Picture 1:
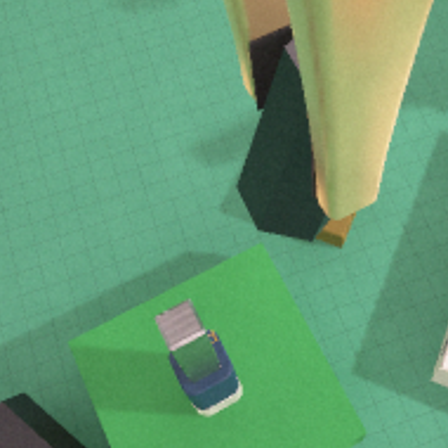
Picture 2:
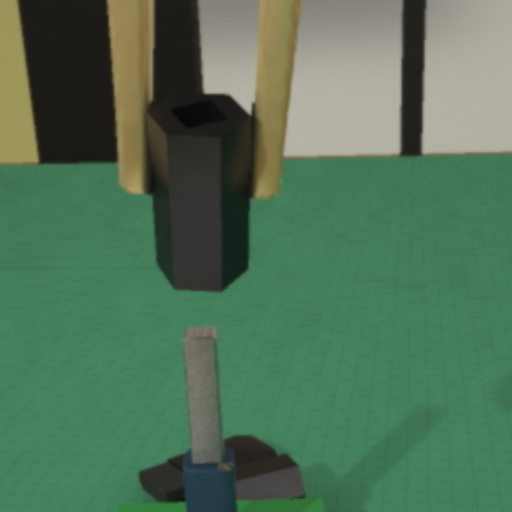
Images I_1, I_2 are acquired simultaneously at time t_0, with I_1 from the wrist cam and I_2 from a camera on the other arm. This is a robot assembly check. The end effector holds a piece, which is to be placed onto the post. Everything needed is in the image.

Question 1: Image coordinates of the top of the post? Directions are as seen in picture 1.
(179, 323)
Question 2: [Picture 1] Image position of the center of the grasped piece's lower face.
(288, 198)
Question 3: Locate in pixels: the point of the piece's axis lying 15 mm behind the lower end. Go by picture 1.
(307, 155)
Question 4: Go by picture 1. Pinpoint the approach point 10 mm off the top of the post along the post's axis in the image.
(173, 312)
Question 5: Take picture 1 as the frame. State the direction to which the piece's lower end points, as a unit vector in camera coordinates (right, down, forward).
[-0.27, 0.62, 0.74]
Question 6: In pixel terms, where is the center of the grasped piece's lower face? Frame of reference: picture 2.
(202, 267)
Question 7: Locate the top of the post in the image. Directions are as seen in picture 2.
(199, 331)
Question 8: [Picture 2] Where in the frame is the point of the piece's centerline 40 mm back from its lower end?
(198, 118)
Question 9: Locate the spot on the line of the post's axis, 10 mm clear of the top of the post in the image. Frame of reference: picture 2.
(197, 298)
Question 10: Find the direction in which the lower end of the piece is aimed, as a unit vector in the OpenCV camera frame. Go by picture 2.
[0.00, 0.73, 0.68]
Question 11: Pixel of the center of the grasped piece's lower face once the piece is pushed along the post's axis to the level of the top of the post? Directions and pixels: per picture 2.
(209, 373)
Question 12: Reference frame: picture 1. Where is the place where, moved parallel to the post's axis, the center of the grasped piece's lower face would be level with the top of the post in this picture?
(290, 245)
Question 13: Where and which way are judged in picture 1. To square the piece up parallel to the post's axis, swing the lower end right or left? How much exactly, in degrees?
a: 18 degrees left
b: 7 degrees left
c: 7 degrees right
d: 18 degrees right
d
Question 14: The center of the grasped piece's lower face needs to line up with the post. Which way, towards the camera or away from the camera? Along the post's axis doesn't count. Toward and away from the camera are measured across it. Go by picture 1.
Towards
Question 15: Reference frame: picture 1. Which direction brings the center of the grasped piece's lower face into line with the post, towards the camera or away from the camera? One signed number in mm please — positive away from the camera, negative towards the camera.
-11.7
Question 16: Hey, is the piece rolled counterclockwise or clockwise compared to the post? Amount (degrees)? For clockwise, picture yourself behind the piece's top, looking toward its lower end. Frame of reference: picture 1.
Counterclockwise, 26 degrees
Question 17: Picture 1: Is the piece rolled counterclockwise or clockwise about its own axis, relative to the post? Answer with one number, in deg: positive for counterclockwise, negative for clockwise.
+26
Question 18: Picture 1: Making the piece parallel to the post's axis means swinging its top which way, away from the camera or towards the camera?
Towards
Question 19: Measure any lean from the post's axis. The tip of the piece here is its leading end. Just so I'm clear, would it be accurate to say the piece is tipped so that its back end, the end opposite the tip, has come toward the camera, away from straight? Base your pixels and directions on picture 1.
No
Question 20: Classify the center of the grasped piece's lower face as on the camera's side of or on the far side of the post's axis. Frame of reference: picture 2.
Camera's side
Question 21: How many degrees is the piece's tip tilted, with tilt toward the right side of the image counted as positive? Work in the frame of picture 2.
-2°
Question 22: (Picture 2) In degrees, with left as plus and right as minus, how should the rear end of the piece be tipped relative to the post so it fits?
+2°
